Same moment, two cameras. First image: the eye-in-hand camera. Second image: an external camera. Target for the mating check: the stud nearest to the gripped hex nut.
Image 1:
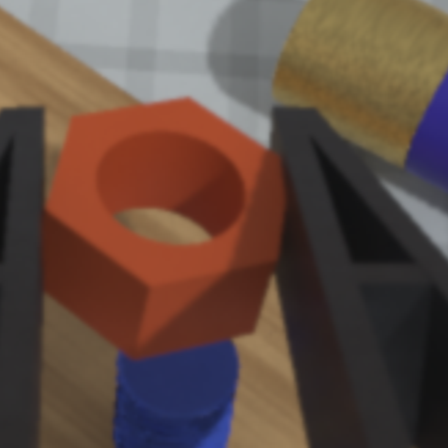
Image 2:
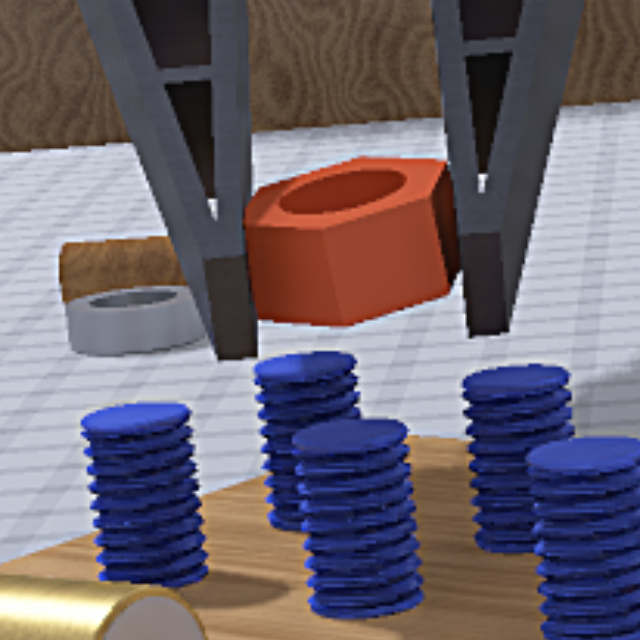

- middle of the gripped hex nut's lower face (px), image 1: [153, 262]
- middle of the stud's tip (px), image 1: [178, 360]
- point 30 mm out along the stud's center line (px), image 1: [199, 185]
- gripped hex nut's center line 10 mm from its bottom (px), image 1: [170, 187]
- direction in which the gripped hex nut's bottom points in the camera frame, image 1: [-0.11, 0.71, 0.70]
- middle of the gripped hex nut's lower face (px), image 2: [364, 289]
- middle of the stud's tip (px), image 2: [349, 430]
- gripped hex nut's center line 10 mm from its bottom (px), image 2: [343, 193]
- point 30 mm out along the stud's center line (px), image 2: [318, 130]
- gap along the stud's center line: 14.3 mm
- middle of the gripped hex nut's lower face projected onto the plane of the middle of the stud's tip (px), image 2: [378, 431]
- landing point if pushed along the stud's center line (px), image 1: [147, 339]

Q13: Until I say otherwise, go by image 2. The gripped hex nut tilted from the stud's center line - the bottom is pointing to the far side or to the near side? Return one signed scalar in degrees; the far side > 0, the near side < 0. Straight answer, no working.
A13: 9

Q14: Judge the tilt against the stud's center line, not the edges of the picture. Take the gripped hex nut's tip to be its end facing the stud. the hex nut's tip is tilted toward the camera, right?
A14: no

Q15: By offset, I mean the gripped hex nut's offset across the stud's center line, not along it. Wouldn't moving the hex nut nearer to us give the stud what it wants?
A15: No

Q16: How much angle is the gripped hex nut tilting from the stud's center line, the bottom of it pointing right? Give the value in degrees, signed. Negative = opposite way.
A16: 6

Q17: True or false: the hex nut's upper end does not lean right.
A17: true

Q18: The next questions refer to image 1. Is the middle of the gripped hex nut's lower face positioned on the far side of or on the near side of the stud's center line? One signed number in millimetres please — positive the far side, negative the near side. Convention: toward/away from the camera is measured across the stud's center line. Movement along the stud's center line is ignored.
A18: 1.9

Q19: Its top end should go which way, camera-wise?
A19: Toward the camera.

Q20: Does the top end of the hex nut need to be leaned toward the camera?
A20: Yes
